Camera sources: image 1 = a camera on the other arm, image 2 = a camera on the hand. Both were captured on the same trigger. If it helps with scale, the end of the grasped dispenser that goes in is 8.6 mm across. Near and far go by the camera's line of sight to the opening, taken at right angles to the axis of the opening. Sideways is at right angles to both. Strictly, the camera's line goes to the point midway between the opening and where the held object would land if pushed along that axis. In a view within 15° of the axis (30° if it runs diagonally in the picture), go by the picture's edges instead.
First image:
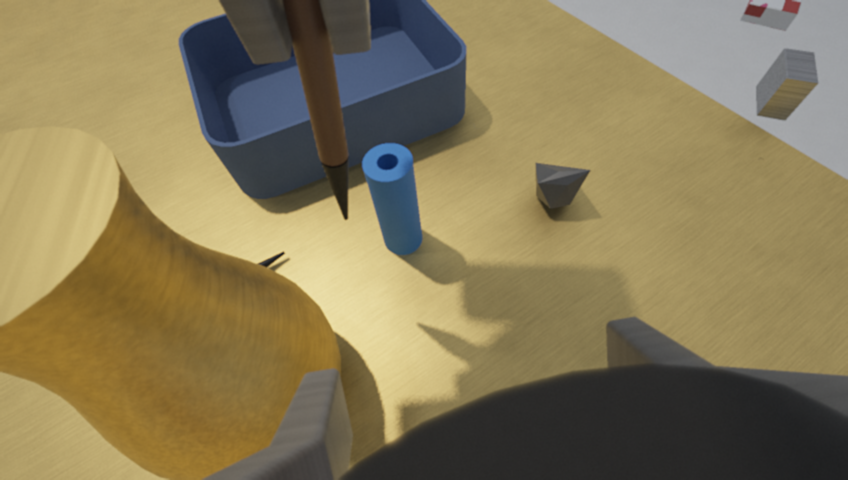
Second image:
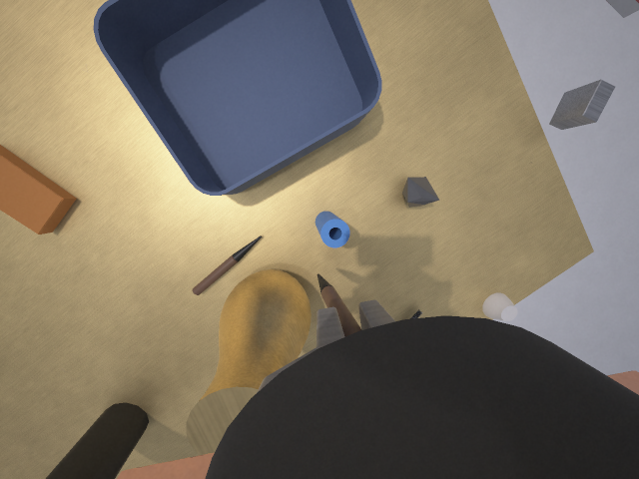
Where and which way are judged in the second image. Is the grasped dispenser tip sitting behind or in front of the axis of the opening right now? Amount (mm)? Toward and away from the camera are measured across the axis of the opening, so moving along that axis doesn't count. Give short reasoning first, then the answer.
The second image: tip at (318, 274), opening at (335, 233)
The first image: tip at (346, 218), opening at (387, 161)
Let g be the gap along the axis, d the offset away from the second image's camera, and s the offset to the right in the second image
s ≈ -22.4 mm
In the second image it looks 15.4 mm out along the axis: 0.24 g + 0.93 d + 0.28 s = 15.4
In the first image it looks -17.2 mm out along the axis: 0.68 g - 0.72 d + 0.1 s = -17.2
Solving: g = 2.1 mm, d = 22.8 mm
Answer: behind, 22.8 mm

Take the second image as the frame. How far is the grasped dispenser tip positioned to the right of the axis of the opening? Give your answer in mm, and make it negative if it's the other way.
-22.4

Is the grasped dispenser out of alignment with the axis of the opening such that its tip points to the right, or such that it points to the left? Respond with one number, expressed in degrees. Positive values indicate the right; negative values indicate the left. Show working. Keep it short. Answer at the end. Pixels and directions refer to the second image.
Tip at (318, 274)
50 mm back along its center line: (336, 306)
If it were straight, that would be at (326, 310)
The difference has a component of 10.9 px to the right
At about 1.97 px/mm, that's 10.9 / 1.97 = 5.5 mm
Its back end leans asin(5.5 / 50) = 6° that way, so its tip points to the left
Answer: -6
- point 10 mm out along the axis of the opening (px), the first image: (383, 144)
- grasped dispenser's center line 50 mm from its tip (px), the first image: (324, 108)
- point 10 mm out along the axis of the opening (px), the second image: (337, 236)
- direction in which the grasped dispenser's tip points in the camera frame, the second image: [-0.19, -0.21, 0.96]
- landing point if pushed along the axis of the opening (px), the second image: (318, 273)
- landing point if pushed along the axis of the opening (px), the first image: (347, 221)

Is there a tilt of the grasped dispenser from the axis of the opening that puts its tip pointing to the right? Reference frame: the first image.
no

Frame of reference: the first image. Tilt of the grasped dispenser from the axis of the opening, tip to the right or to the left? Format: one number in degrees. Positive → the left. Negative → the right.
6
